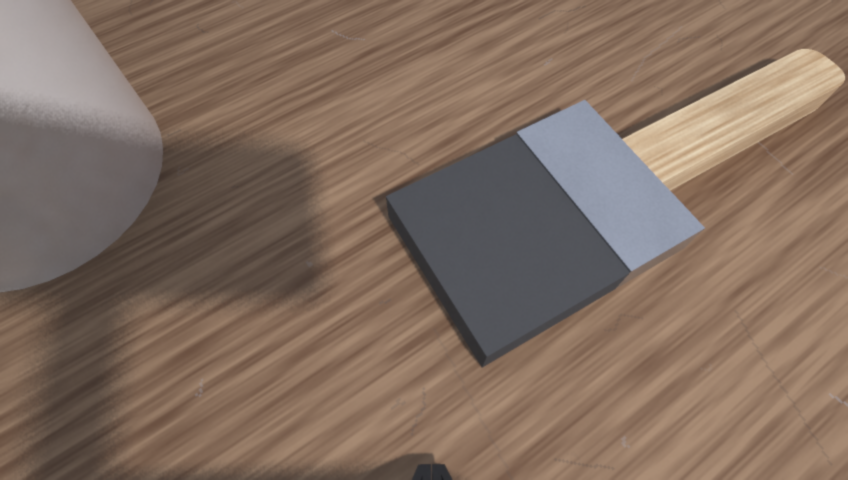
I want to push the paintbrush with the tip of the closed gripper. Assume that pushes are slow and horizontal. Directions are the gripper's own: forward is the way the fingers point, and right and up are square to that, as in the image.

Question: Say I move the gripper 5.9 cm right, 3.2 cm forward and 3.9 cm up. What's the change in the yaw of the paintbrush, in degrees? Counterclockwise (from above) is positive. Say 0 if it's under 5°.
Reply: 0
